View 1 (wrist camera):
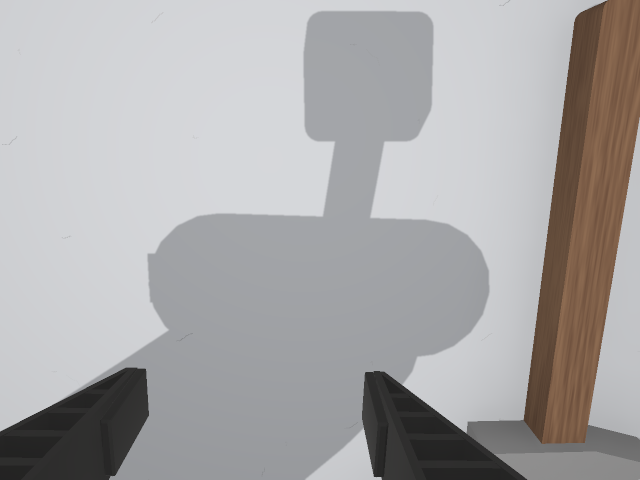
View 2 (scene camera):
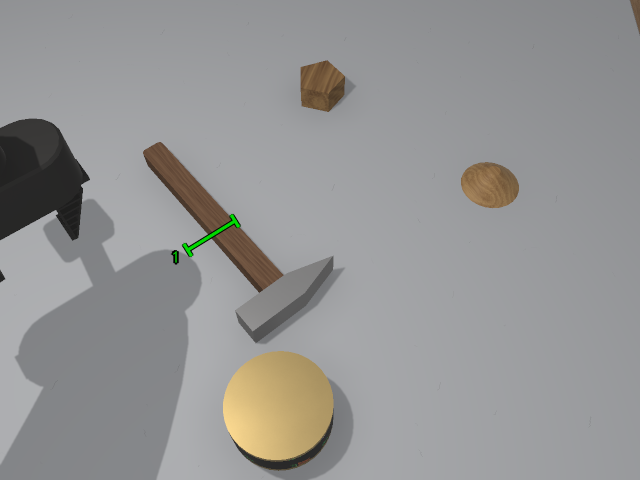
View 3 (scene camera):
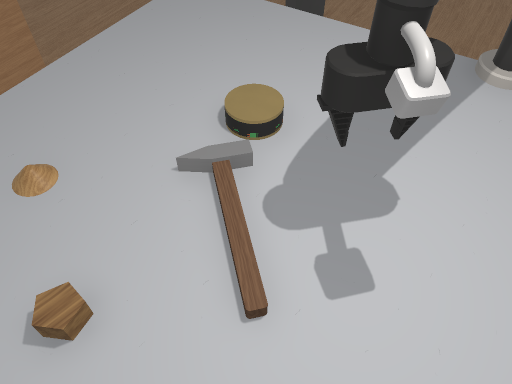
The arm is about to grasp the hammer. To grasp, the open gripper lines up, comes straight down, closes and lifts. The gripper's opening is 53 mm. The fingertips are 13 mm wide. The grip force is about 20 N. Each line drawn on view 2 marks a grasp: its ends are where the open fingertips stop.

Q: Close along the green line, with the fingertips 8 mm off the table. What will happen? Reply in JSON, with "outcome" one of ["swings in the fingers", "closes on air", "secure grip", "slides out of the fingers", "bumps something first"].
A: {"outcome": "swings in the fingers"}
